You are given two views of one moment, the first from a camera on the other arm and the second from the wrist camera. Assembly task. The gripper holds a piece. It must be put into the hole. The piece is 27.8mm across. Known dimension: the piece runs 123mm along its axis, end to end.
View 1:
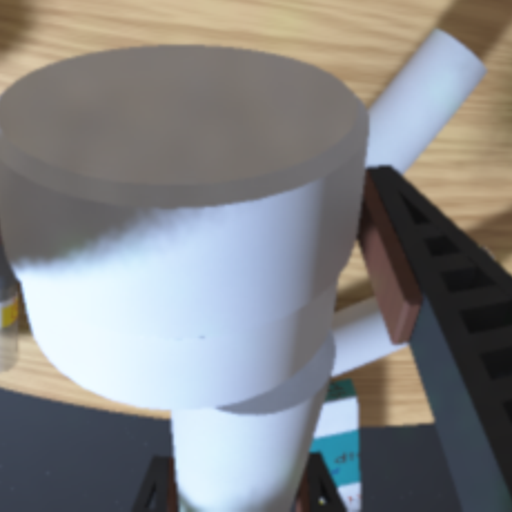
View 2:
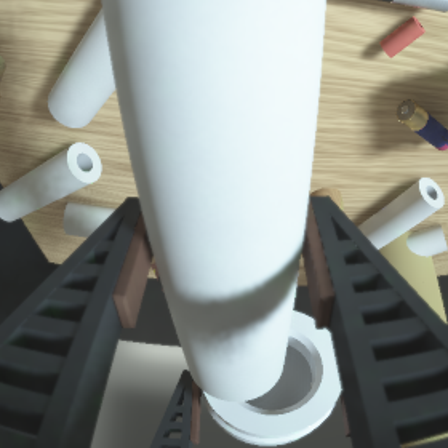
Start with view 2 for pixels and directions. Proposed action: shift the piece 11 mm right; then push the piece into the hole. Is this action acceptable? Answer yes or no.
No. Tilt the piece's back end 7° toward the bottom of the picture, pivoting on its tip. Then make that move, and slide it straight in.
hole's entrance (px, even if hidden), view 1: [180, 294]
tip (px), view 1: [251, 346]
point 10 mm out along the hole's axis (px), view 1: [182, 338]
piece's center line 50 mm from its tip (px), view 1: [239, 466]
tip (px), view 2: [235, 359]
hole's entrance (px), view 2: [272, 369]
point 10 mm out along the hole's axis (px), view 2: [274, 361]
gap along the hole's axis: 12 mm
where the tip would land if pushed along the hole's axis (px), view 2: [237, 369]
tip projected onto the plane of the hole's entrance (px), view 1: [255, 292]
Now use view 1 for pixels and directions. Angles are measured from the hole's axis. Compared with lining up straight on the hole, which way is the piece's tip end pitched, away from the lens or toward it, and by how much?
Toward the lens, 7°
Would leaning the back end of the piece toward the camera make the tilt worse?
No
